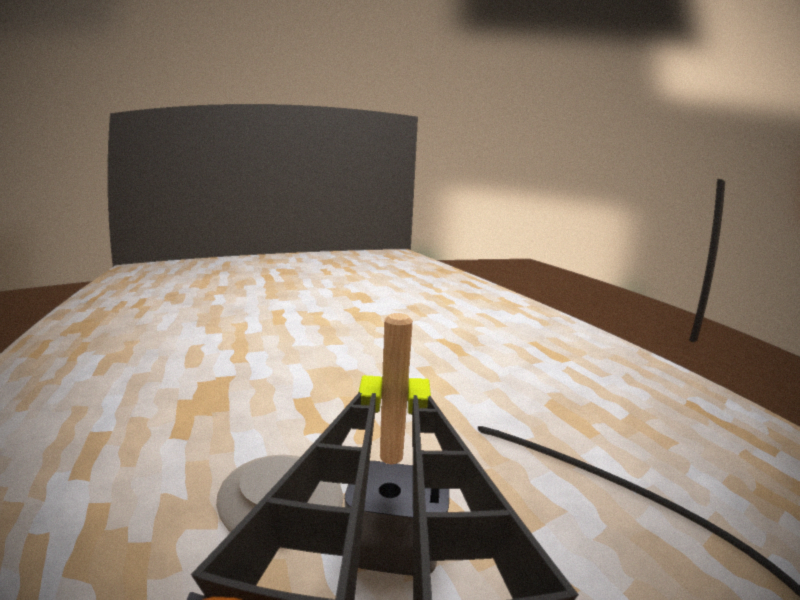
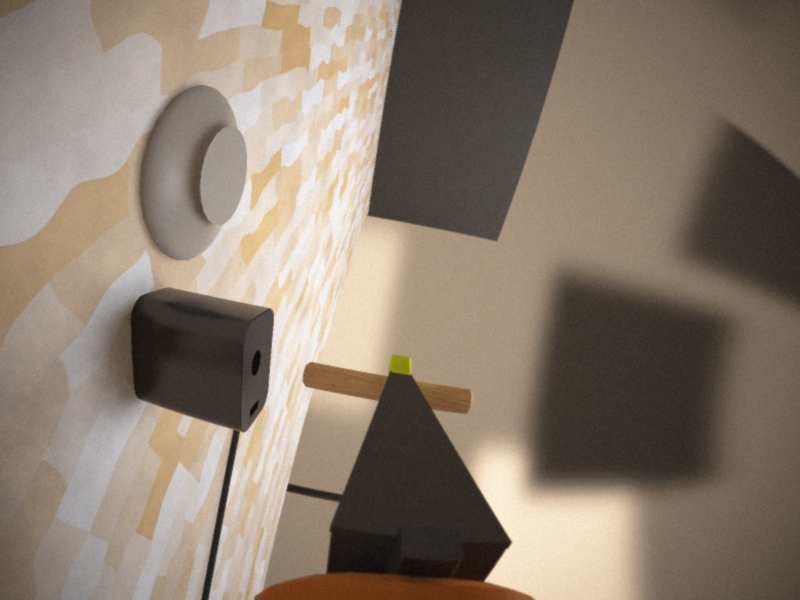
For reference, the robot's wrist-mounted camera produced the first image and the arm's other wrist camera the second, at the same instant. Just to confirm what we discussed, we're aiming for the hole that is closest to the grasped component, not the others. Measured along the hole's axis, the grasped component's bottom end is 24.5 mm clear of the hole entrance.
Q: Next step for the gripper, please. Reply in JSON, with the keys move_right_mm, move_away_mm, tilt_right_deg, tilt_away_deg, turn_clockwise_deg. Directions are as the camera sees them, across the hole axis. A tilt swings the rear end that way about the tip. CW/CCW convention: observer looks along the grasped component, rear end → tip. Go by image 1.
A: {"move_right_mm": 0.0, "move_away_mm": -0.1, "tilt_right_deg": 0, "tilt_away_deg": 0, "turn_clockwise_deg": 0}
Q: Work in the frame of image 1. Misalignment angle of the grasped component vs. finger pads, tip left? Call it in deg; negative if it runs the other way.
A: 0.0
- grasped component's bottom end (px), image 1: (391,458)
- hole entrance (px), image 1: (389,490)
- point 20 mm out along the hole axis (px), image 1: (391,465)
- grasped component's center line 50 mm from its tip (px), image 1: (395,377)
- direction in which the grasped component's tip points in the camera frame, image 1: [-0.05, 0.95, 0.29]
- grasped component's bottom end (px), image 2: (304,373)
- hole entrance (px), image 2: (256,363)
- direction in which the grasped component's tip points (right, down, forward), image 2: [-0.98, -0.18, -0.04]
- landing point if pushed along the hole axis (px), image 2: (256,362)
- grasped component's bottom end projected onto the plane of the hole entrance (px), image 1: (389,490)
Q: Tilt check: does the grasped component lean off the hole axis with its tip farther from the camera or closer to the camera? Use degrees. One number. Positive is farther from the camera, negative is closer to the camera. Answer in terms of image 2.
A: 0.2
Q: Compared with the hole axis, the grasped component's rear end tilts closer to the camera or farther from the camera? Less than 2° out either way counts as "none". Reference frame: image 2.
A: none
